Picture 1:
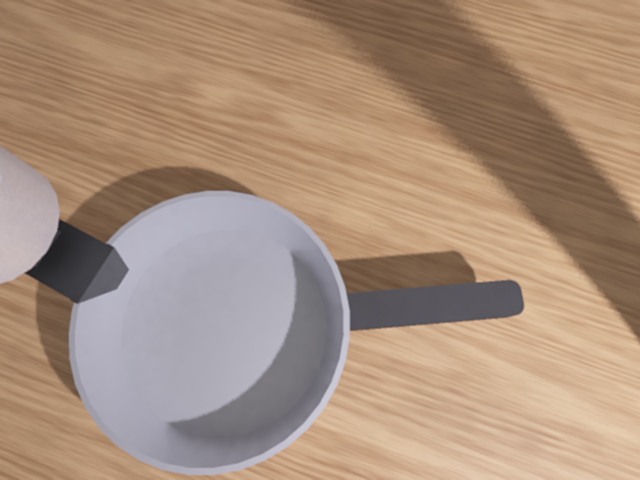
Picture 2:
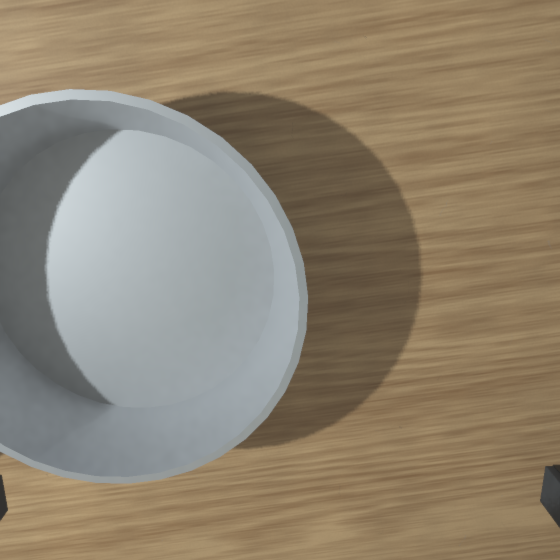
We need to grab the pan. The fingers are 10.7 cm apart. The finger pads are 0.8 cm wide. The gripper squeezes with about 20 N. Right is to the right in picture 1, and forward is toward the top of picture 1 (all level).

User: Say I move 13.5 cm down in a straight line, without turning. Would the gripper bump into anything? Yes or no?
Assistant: No
